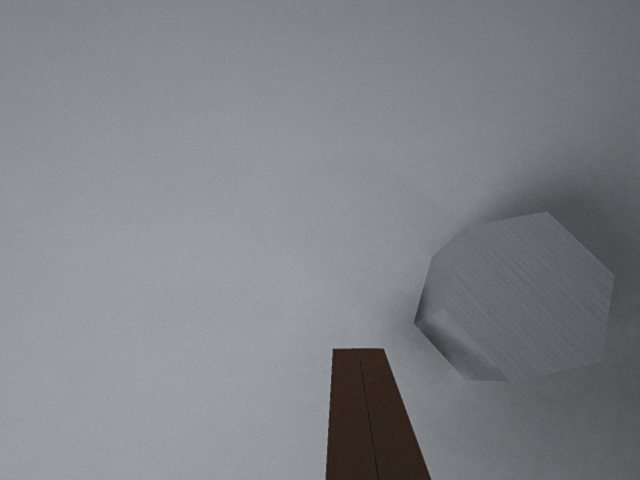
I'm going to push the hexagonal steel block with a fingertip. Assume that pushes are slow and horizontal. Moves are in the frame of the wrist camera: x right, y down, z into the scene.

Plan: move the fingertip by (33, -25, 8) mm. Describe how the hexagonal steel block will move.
It slides, and turns clockwise by about 25° (seen from above).

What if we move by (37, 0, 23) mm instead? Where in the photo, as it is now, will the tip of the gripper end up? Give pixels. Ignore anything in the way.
(459, 341)
